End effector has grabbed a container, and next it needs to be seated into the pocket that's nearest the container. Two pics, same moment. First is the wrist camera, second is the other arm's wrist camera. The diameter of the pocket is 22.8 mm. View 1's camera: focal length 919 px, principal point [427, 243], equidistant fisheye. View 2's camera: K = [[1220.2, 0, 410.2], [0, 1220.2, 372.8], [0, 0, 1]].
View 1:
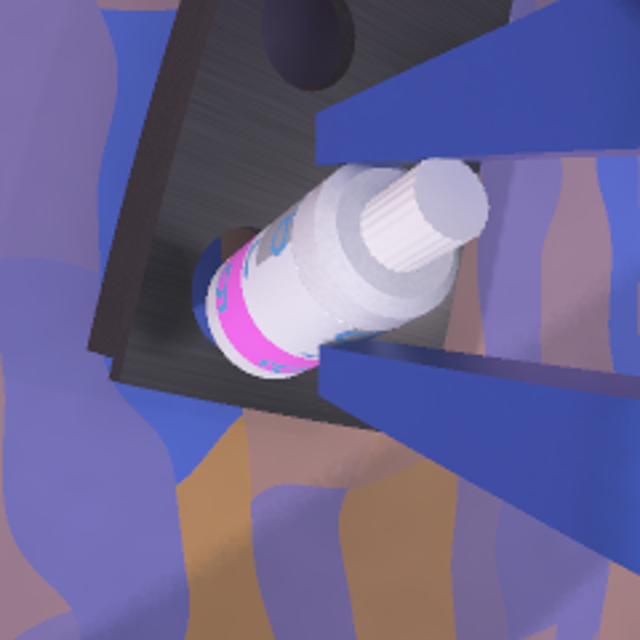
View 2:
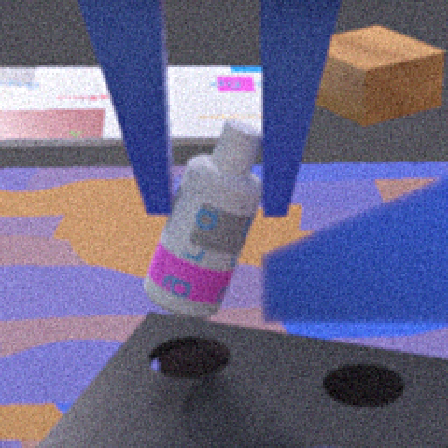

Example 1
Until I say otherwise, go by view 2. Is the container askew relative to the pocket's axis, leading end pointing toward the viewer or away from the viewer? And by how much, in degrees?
toward, 7 deg

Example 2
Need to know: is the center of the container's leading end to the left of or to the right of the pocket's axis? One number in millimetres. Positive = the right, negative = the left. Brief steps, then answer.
Leading end at [178, 304], pocket at [190, 356]
Gap along the axis ≈ 13.5 mm
Pushed straight in, it lands at [181, 346]
Its miss has a component of 8.5 px to the left
Scale that way ≈ 3.61 px/mm
Offset = 8.5 / 3.61 = 2.4 mm
Answer: -2.4

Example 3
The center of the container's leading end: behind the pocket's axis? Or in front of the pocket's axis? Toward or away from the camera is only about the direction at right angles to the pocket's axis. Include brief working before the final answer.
View 2: leading end at [178, 304], pocket at [190, 356]
View 1: leading end at [264, 316], pocket at [246, 290]
Let g be the gap along the axis, d the offset away from view 2's camera, and s the offset to the right in view 2
s ≈ -2.4 mm
In view 2 it looks 14.7 mm out along the axis: 0.85 g + 0.52 d = 14.7
In view 1 it looks 3.4 mm out along the axis: 0.57 g - 0.8 d - 0.21 s = 3.4
Solving: g = 13.6 mm, d = 6.1 mm
Answer: behind

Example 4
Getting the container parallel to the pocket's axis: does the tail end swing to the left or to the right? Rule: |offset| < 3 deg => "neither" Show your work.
Leading end at [178, 304]
50 mm back along its center line: [241, 138]
If it were straight, that would be at [169, 133]
The difference has a component of 71.8 px to the right
At about 3.9 px/mm, that's 71.8 / 3.9 = 18.4 mm
Its tail end leans asin(18.4 / 50) = 22° that way, so its leading end points to the left
Answer: left
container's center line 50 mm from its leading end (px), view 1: [437, 206]
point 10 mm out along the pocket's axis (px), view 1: [279, 294]
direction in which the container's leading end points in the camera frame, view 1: [-0.56, 0.33, 0.77]
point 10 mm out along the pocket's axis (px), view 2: [188, 325]
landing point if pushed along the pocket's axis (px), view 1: [219, 309]

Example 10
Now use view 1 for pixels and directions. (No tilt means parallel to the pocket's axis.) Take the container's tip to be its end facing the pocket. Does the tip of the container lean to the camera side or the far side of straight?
It leans to the far side, by 13°.

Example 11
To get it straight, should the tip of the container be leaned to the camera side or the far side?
Lean it 13° to the camera side.
